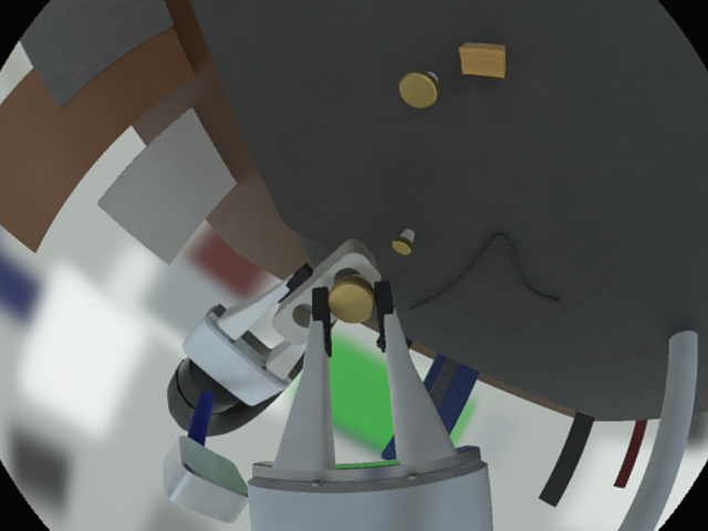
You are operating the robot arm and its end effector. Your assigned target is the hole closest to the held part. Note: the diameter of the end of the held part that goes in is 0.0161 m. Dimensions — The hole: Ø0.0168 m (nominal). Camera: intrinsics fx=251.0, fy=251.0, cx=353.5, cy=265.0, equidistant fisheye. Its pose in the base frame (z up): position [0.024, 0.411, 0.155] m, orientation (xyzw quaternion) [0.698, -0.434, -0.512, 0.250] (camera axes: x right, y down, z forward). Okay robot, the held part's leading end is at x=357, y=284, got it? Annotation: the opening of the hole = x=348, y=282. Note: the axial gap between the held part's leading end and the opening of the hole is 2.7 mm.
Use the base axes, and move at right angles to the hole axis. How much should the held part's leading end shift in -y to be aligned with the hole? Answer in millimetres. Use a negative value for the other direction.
-4.6
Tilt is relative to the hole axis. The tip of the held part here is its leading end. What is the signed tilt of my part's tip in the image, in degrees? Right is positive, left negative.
10°
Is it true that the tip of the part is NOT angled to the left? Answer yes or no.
yes
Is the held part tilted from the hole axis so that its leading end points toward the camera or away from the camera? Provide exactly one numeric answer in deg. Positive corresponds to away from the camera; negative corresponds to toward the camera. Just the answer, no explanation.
0
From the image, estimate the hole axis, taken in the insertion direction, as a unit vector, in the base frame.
[-0.77, 0.27, -0.58]
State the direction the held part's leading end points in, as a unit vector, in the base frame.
[-0.74, 0.12, -0.66]
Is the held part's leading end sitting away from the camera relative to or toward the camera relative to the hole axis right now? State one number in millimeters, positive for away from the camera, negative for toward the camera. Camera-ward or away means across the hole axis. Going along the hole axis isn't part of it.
0.5
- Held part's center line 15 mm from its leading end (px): x=353, y=296
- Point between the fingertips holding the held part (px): x=351, y=289
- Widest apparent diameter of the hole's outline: 30 px
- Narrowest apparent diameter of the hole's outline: 28 px
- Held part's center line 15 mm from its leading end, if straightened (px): x=358, y=296
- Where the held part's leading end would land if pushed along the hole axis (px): x=357, y=282
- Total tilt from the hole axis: 10 deg
